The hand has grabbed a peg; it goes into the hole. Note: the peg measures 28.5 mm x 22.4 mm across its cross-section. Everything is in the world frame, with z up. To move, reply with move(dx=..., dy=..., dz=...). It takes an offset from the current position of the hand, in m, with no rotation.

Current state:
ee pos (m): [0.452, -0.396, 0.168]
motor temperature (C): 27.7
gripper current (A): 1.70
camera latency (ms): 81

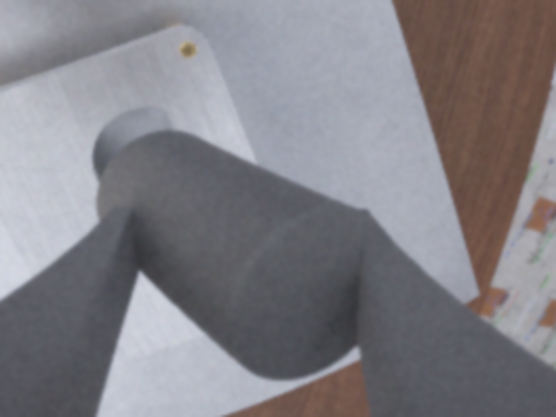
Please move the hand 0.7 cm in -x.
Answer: move(dx=-0.007, dy=0.000, dz=0.000)
